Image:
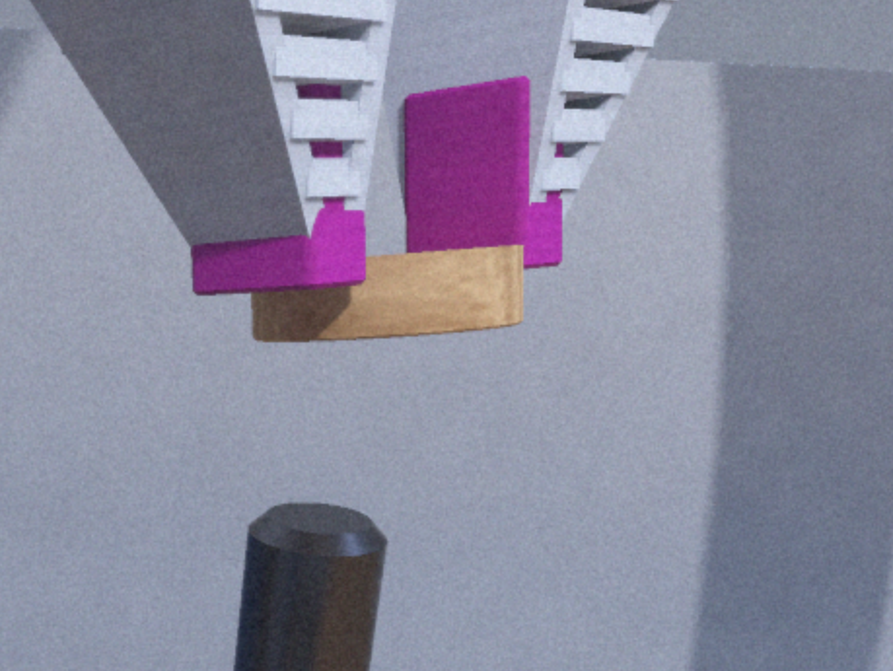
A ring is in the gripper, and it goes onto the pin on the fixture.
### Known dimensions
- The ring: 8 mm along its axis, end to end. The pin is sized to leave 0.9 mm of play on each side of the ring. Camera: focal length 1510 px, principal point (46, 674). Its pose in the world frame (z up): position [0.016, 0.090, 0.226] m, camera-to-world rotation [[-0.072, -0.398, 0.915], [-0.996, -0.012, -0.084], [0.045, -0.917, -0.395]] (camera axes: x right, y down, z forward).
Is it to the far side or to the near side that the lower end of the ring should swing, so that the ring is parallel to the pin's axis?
far side

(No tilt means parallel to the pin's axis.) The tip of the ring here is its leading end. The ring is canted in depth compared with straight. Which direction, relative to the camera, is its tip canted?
Toward the camera

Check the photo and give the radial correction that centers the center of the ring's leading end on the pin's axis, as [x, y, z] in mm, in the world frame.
[7.4, 2.8, 0.0]

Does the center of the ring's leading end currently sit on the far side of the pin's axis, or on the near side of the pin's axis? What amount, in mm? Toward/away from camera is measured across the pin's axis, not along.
6.4 mm to the near side

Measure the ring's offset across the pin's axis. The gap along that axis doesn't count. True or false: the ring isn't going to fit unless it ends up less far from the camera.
False

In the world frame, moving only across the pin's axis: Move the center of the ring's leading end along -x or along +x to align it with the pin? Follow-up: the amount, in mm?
7.4 mm +x

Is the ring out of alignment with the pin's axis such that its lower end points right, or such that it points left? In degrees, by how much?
8° right

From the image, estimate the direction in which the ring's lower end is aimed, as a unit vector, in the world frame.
[-0.16, -0.11, -0.98]

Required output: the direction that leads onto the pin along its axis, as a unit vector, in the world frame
[0.00, 0.00, -1.00]
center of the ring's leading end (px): (385, 331)
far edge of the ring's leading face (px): (386, 325)
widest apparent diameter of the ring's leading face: 270 px
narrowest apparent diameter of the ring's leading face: 13 px
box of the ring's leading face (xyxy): [253, 321, 522, 342]
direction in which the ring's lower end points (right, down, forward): [0.07, 0.96, 0.25]
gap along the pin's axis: 23.6 mm
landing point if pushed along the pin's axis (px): (358, 537)
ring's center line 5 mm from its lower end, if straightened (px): (391, 284)
